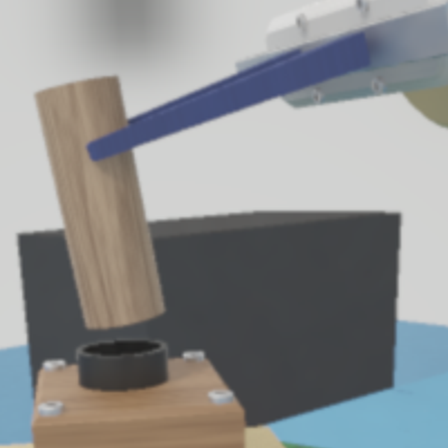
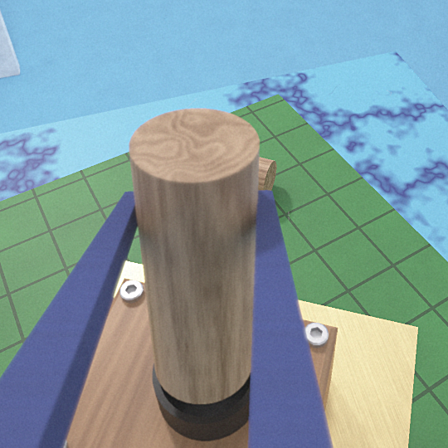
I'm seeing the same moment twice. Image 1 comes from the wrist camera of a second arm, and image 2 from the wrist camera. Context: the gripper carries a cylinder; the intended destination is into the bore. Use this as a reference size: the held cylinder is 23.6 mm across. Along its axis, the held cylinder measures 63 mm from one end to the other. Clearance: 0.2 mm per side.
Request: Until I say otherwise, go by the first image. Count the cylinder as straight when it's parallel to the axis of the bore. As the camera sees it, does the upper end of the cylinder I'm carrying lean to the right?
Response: No

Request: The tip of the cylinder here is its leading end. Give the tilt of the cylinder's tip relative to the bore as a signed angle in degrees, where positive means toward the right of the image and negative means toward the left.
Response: +8°
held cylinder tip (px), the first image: (125, 318)
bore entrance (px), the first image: (121, 347)
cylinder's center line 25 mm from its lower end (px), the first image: (107, 231)
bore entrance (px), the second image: (206, 368)
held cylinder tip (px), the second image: (204, 358)
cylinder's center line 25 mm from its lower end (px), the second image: (201, 287)
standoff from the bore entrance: 8.6 mm
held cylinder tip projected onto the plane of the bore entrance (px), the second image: (206, 375)
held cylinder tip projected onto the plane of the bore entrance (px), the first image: (127, 346)
